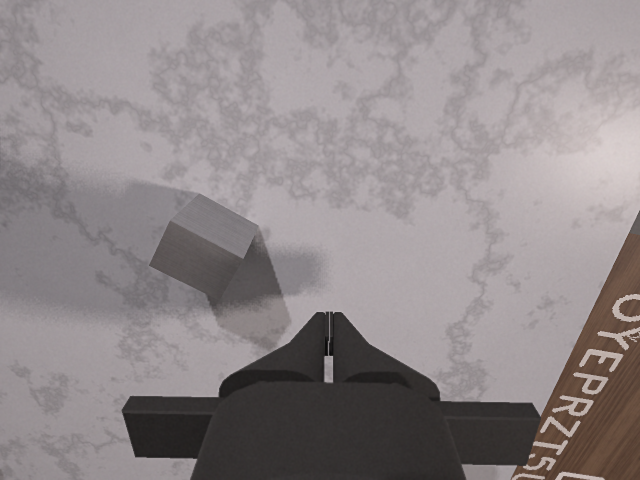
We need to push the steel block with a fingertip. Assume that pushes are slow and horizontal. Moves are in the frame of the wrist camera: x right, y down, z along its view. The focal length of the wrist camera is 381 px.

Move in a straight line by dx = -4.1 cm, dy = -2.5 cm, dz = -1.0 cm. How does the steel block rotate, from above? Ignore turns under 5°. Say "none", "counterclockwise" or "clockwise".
none

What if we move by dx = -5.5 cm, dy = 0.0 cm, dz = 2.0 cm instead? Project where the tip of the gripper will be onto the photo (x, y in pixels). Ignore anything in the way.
[208, 311]

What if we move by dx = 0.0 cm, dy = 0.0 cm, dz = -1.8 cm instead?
[330, 331]

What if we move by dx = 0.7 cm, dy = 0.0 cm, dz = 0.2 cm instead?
[346, 319]
